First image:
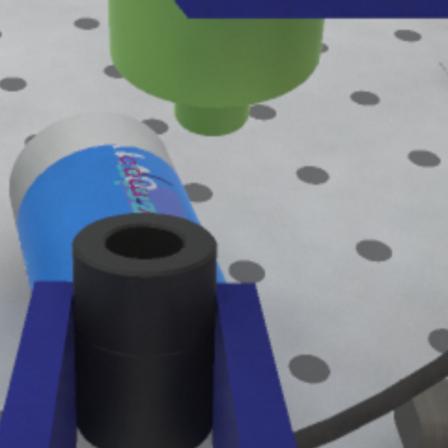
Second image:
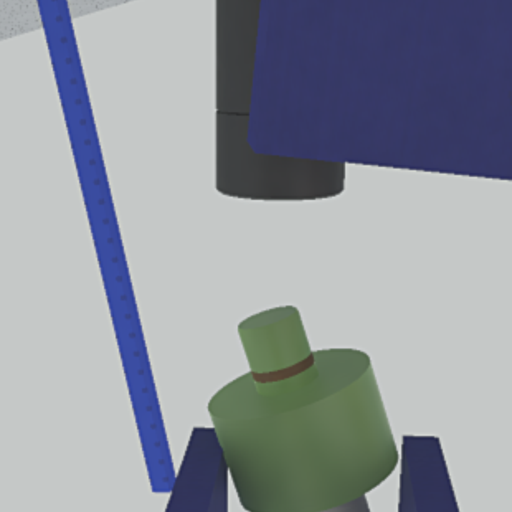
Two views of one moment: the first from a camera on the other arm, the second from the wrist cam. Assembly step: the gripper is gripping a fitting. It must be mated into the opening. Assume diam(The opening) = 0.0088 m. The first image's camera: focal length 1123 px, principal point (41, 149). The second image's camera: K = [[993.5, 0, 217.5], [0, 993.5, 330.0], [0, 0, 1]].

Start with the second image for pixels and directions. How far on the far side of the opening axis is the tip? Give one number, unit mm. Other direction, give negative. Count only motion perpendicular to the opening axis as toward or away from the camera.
-7.1

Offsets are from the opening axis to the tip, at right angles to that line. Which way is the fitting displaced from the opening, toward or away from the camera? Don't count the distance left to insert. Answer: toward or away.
toward

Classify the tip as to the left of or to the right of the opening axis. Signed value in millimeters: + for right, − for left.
-1.4

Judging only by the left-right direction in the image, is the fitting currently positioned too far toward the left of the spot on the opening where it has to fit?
Yes

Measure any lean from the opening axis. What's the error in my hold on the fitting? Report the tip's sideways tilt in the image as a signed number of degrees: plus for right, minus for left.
-18.1°

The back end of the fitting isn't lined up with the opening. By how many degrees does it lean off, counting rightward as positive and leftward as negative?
+18.1°

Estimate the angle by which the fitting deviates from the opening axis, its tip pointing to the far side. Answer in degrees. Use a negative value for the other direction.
1.0
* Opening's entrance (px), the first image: (144, 240)
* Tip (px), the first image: (211, 114)
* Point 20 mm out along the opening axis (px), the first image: (144, 70)
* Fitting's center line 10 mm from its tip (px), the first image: (214, 36)
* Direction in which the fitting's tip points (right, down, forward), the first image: [0.07, 0.78, 0.62]
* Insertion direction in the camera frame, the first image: [0.03, 0.94, 0.35]
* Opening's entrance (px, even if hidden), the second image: (279, 191)
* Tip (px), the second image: (267, 317)
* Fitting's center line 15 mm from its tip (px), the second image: (301, 424)
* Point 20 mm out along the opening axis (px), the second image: (277, 340)
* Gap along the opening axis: 14.8 mm
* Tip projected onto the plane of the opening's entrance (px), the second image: (268, 199)
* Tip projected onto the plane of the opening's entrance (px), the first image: (208, 238)
